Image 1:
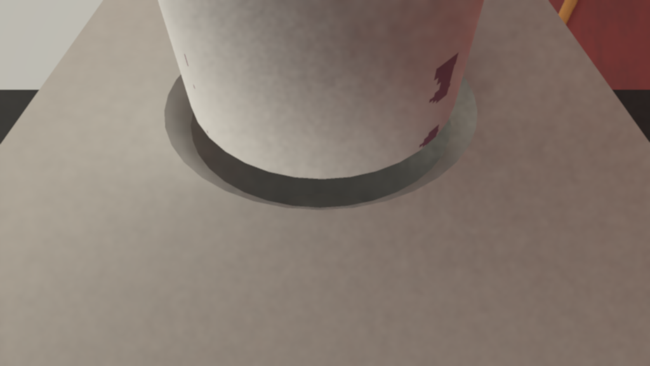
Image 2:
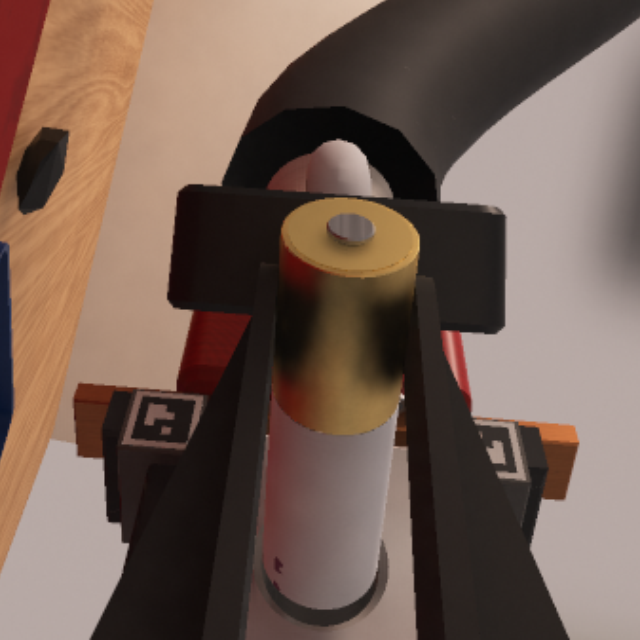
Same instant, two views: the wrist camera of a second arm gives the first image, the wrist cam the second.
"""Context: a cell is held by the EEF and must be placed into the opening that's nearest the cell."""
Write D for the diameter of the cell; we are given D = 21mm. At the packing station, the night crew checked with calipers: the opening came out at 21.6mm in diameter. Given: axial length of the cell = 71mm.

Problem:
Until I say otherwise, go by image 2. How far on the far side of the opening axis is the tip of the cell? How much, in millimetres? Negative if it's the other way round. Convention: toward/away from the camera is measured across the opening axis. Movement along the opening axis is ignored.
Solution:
-0.2
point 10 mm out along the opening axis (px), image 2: (323, 527)
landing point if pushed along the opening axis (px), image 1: (323, 93)
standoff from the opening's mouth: 1.5 mm
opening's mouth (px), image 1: (321, 94)
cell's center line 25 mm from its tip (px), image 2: (329, 454)
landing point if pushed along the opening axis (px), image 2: (319, 560)
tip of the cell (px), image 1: (323, 77)
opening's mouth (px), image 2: (320, 559)
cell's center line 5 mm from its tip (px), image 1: (322, 23)
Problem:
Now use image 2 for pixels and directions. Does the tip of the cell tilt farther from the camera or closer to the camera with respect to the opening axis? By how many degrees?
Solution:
7° closer
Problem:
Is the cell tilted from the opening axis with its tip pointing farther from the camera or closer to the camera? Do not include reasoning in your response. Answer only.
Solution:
closer
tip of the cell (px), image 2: (319, 556)
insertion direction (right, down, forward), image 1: [0.00, 0.70, 0.72]
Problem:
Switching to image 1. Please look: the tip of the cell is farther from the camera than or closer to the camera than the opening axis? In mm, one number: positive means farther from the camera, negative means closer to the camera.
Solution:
0.2
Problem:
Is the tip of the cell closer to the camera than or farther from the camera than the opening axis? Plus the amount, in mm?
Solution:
0.2 mm farther
